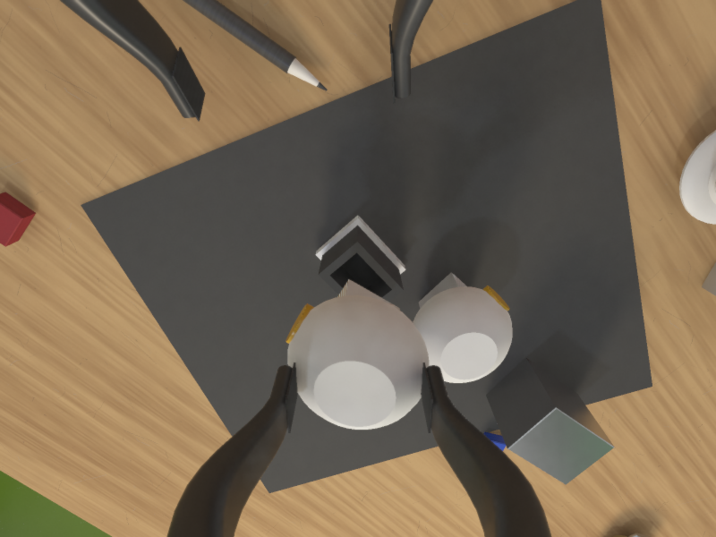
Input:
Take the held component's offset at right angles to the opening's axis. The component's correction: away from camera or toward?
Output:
Toward the camera.
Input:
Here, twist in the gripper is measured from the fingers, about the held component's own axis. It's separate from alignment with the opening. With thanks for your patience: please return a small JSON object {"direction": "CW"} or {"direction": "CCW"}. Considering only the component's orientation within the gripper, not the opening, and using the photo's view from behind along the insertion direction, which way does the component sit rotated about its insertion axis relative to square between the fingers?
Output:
{"direction": "CW"}
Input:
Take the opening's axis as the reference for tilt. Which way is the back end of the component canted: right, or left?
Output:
It's canted left.
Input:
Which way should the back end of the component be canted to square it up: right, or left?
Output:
It should be canted right.
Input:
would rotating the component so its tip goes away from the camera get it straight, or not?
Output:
no
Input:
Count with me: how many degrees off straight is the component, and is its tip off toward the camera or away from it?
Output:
2 degrees, away from the camera.
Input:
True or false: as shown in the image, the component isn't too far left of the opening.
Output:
True
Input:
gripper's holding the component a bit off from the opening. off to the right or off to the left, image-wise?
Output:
to the right
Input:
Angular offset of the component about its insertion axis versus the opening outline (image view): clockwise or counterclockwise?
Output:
counterclockwise
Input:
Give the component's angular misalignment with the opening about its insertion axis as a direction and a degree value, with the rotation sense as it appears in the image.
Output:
anticlockwise 18 deg
